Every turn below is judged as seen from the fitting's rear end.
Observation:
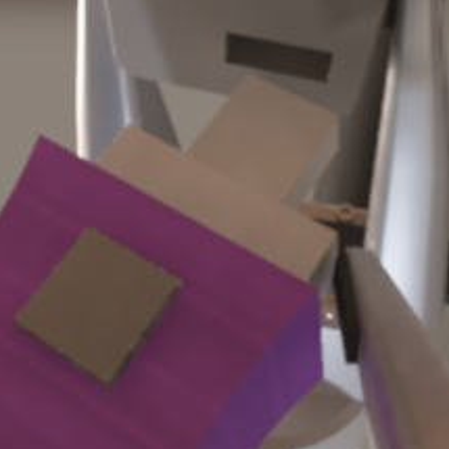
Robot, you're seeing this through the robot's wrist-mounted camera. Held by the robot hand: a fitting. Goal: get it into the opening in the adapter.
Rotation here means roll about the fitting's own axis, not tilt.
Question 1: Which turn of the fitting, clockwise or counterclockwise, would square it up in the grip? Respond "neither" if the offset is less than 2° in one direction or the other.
clockwise
